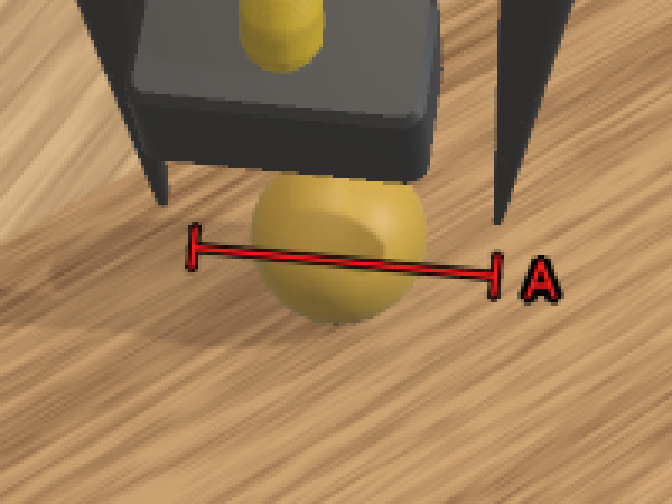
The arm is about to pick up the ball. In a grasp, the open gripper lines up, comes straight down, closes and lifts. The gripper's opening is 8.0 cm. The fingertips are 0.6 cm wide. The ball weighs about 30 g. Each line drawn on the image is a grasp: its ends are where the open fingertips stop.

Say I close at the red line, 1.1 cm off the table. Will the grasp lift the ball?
Yes.
